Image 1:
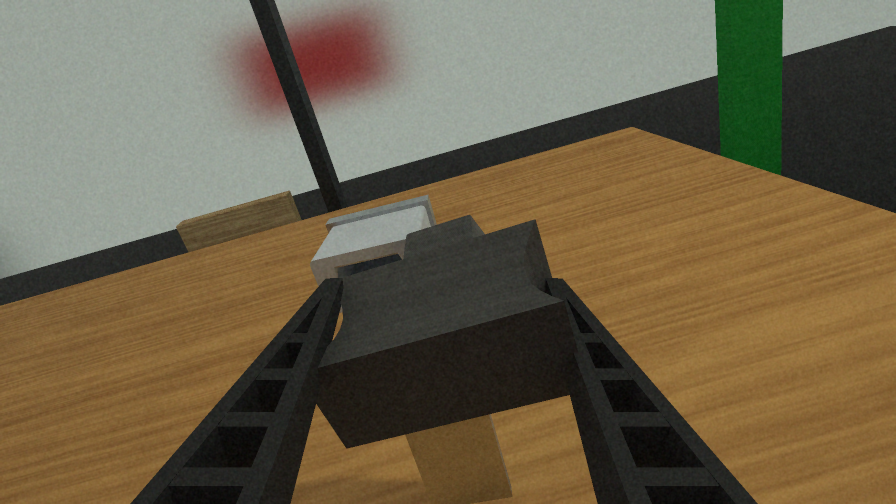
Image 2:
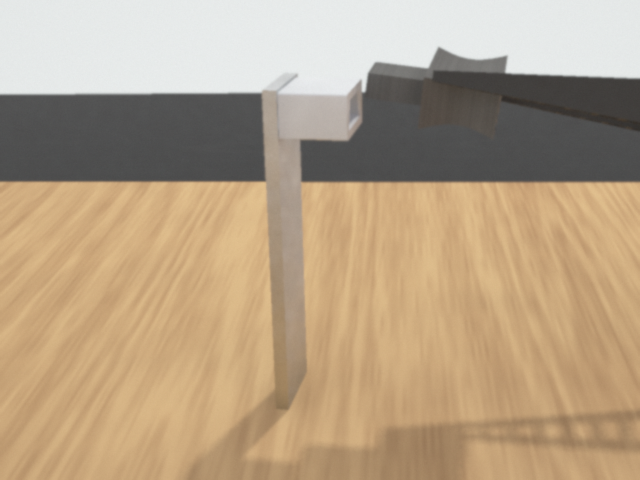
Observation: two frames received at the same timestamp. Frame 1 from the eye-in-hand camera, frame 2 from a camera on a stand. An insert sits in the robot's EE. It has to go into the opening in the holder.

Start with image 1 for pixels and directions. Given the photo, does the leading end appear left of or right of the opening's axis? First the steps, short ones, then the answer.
Leading end at (444, 238), opening at (372, 277)
Gap along the axis ≈ 2.3 mm
Pushed straight in, it lands at (444, 235)
Its miss has a component of 61.0 px right
Scale that way ≈ 3.5 px/mm
Offset = 61.0 / 3.5 = 17.4 mm
=> Right

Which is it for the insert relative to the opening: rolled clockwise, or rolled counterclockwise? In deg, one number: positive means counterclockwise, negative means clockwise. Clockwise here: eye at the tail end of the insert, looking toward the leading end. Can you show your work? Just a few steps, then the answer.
Across its leading end, its midline runs from (406, 249) to (482, 226)
Matched to the opening, that would run from (405, 247) to (483, 229)
So it's rolled about 5° counterclockwise
=> +5

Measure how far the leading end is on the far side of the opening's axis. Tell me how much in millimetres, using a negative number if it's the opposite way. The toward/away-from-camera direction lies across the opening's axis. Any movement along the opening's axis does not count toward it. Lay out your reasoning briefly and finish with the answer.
Image 1: leading end at (444, 238), opening at (372, 277)
Image 2: leading end at (370, 78), opening at (354, 108)
Let g be the gap along the axis, d the offset away from image 1's camera, and s the offset to the right in image 1
s ≈ 17.4 mm
In image 1 it looks -16.3 mm out along the axis: 0.48 g + 0.87 d - 0.11 s = -16.3
In image 2 it looks 6.1 mm out along the axis: 0.98 g - 0.05 d + 0.17 s = 6.1
Solving: g = 2.3 mm, d = -17.8 mm
=> -17.8

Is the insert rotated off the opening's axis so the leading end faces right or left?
Left

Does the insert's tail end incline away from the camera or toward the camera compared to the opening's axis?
Away

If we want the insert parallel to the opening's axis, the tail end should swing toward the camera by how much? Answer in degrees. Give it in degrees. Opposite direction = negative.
+6
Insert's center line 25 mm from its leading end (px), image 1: (444, 290)
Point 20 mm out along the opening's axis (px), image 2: (404, 110)
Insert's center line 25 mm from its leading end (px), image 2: (429, 86)
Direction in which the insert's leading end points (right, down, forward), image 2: [-0.97, -0.16, 0.17]
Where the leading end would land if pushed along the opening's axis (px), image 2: (364, 78)

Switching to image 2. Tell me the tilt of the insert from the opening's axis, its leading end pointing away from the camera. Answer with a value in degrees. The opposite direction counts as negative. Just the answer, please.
-1
